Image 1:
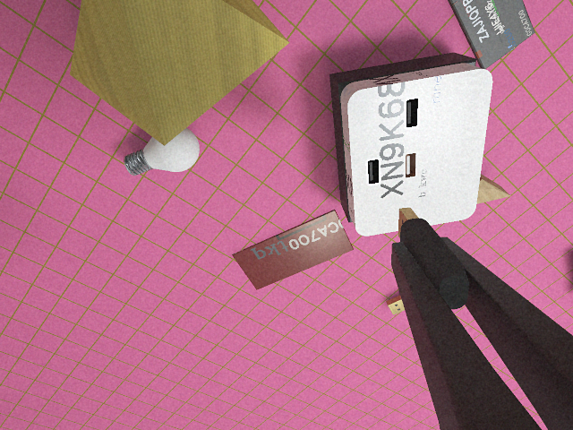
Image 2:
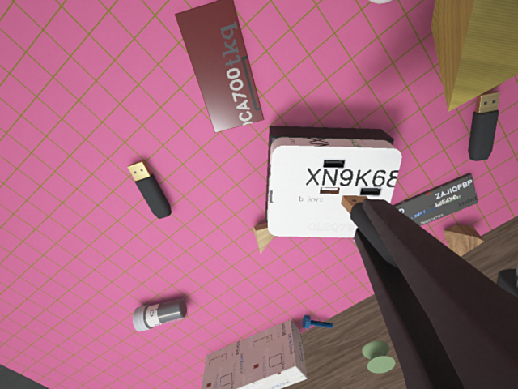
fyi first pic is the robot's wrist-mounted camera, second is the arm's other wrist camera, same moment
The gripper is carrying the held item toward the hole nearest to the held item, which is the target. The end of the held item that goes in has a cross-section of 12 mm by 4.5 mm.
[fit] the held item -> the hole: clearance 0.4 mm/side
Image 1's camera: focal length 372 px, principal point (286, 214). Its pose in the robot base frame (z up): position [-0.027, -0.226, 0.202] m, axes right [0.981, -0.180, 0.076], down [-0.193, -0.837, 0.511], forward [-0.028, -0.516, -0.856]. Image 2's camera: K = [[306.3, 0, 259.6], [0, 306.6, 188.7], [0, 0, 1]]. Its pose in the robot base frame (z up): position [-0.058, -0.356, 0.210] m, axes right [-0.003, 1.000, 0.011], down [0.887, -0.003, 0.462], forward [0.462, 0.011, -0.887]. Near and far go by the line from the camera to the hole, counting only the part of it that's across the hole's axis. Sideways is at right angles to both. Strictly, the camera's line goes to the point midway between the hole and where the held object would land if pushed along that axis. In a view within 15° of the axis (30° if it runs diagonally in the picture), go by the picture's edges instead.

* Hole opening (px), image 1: (373, 171)
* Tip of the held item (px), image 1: (404, 221)
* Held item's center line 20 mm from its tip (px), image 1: (421, 246)
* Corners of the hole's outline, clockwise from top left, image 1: (367, 160), (378, 158), (379, 182), (368, 184)
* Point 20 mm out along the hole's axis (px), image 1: (386, 190)
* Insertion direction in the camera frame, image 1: [-0.08, -0.51, 0.86]
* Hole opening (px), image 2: (333, 163)
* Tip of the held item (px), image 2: (353, 199)
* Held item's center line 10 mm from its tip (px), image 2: (362, 209)
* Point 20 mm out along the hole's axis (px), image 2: (342, 178)
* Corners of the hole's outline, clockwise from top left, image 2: (323, 159), (345, 159), (343, 168), (322, 167)
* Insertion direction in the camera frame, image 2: [-0.01, -0.46, 0.89]
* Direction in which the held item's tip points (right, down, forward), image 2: [-0.15, -0.41, 0.90]
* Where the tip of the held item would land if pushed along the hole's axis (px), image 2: (332, 163)
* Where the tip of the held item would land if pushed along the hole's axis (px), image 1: (372, 173)
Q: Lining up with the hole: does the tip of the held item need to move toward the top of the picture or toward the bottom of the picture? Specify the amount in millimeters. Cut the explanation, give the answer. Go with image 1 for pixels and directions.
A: 1.0 mm up
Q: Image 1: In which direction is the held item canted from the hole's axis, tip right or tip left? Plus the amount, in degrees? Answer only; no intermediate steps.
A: 4.6 degrees right
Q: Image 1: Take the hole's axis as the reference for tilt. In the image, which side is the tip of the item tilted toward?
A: Right
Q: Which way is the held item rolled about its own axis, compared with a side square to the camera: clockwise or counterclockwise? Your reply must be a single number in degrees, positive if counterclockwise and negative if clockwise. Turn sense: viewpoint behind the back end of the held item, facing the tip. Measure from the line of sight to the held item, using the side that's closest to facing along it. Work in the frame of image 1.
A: -31.3
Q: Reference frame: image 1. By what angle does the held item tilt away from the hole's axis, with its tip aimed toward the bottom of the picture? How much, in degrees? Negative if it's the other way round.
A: 7.6
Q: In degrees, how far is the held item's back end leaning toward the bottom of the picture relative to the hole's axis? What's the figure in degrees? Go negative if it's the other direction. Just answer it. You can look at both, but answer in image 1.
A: -7.6
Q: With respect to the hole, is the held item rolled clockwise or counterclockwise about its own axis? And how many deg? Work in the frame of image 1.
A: 3.1 degrees clockwise
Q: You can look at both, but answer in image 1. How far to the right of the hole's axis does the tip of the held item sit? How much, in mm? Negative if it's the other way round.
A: -0.3
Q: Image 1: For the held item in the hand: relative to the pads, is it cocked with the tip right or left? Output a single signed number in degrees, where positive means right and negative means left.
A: 3.6
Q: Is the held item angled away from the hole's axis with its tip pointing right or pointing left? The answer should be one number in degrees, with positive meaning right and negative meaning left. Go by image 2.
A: -8.7
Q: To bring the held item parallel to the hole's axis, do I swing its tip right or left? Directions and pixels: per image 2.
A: Right
